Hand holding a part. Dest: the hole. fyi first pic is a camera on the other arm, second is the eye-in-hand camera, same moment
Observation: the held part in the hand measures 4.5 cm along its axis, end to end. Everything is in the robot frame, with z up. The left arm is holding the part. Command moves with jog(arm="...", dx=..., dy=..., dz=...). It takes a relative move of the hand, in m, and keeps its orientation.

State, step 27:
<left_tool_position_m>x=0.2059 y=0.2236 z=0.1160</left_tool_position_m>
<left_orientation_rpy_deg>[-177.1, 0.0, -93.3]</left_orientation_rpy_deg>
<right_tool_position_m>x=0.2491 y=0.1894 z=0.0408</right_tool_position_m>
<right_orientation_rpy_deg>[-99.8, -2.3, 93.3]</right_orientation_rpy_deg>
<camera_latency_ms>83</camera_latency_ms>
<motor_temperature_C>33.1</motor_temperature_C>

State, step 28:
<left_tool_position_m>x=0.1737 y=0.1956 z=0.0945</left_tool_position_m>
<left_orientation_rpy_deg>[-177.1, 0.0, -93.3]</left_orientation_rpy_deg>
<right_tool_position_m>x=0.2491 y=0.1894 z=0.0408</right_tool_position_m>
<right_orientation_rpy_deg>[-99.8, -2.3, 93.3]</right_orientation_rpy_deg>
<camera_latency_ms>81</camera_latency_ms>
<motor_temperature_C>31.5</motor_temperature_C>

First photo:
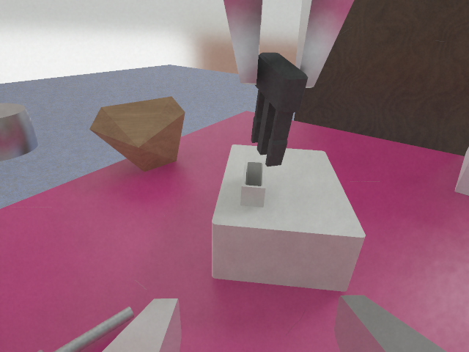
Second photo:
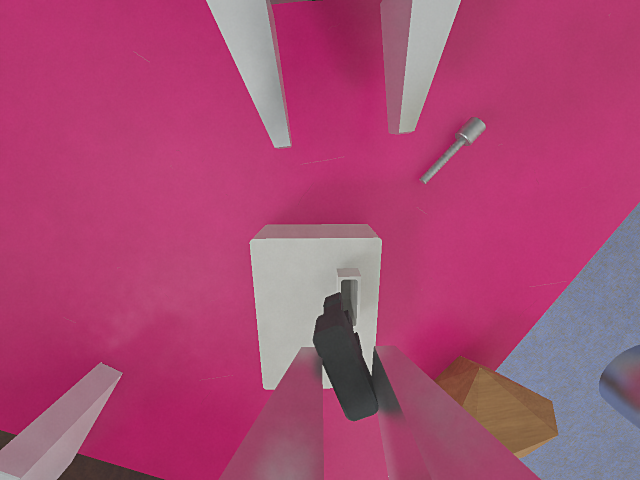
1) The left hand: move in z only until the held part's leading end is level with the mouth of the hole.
jog(arm="left", dx=0.0000, dy=0.0000, dz=-0.0127)
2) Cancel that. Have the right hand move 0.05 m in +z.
jog(arm="right", dx=0.0000, dy=0.0000, dz=0.0500)
